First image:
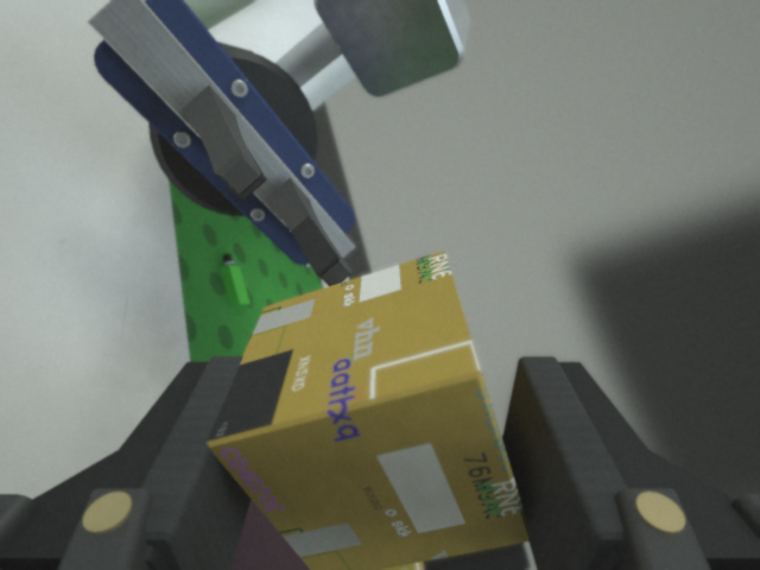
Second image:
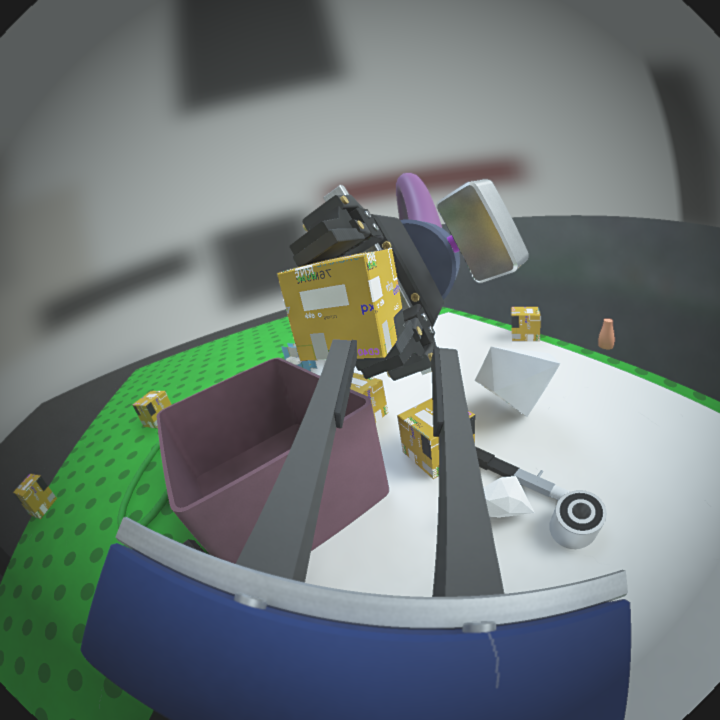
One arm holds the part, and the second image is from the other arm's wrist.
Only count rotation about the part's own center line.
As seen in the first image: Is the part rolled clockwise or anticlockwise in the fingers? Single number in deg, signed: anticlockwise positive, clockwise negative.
19
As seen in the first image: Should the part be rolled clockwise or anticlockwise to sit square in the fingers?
Clockwise
